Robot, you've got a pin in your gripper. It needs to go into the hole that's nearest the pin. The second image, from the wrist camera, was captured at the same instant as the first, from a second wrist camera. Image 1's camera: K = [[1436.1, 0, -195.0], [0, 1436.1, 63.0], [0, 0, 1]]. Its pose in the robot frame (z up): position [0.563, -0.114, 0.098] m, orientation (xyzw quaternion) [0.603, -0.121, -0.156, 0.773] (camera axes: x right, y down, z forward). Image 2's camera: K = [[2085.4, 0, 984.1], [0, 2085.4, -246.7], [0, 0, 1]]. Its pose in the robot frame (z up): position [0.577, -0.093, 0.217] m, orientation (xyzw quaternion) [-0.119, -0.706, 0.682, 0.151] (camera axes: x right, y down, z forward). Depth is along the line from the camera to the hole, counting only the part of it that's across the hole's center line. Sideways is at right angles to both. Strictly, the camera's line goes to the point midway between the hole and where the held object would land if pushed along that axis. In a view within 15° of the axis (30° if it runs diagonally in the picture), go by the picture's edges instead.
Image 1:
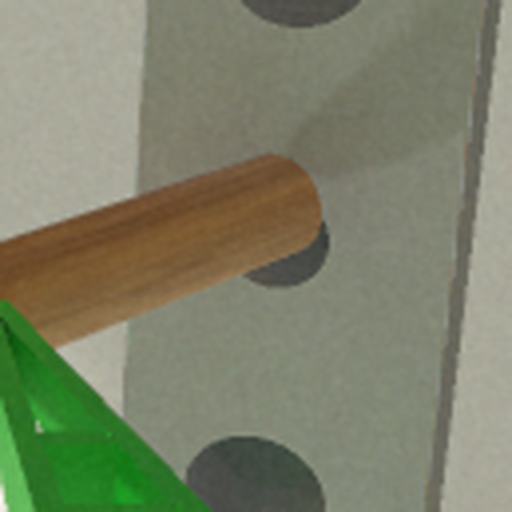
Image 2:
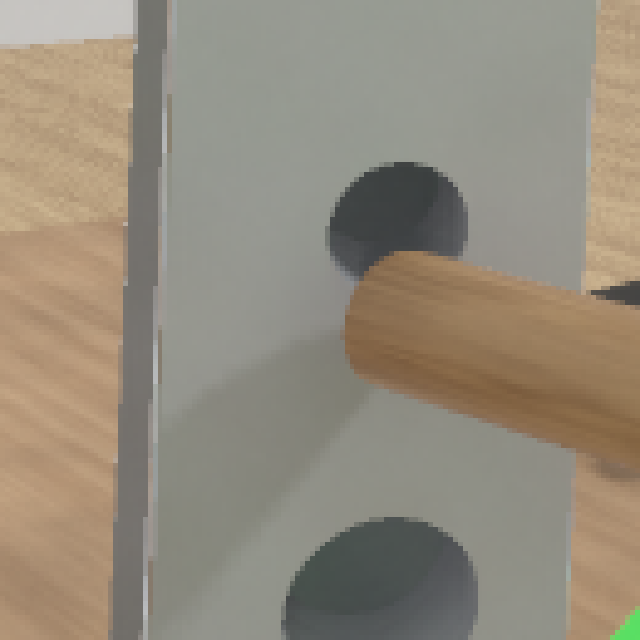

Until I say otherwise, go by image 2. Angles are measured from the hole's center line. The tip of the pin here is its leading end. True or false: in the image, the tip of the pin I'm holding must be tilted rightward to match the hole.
True
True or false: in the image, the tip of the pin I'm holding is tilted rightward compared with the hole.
False
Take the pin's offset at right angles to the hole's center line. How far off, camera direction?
6.1 mm too far from the camera.
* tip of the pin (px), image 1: (277, 203)
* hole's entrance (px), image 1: (275, 239)
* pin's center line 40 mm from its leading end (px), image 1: (42, 289)
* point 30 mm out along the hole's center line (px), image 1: (249, 332)
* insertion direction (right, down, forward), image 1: [0.39, -0.22, 0.89]
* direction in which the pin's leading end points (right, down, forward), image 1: [0.81, -0.17, 0.56]
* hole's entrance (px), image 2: (398, 230)
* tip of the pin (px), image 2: (399, 318)
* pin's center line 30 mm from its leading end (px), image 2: (626, 385)
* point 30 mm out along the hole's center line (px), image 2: (440, 324)
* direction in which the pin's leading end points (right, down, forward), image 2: [-0.80, -0.02, 0.60]
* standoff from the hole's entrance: 5.5 mm
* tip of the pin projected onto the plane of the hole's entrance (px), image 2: (393, 301)
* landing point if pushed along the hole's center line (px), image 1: (281, 189)
